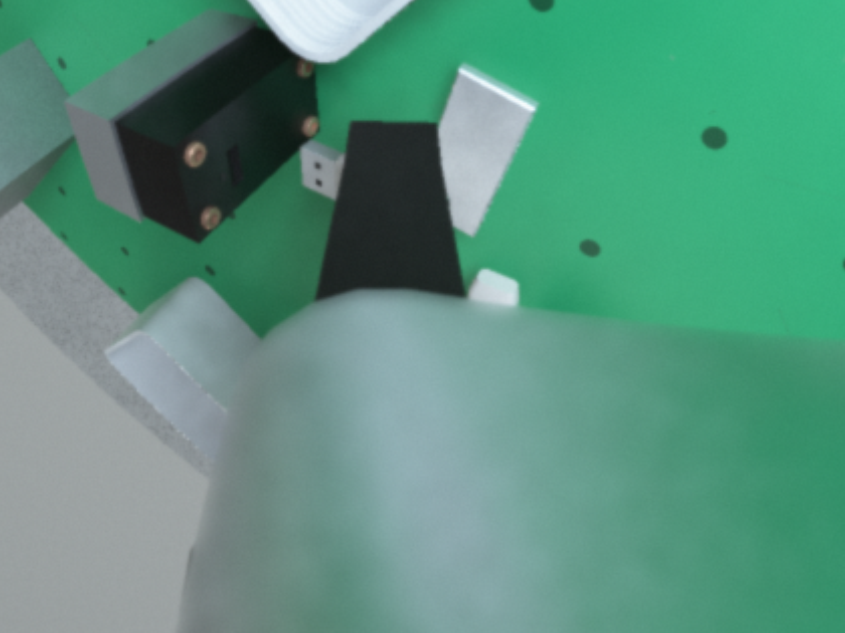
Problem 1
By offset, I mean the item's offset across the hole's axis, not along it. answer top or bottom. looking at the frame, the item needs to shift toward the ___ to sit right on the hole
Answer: bottom
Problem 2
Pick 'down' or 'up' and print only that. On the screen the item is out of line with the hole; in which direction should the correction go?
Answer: down
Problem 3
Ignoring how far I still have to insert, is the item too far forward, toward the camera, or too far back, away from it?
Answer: It's too far back.
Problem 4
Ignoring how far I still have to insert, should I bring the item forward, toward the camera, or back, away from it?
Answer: I should bring it forward.
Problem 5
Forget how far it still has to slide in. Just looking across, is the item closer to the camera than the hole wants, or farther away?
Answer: farther away
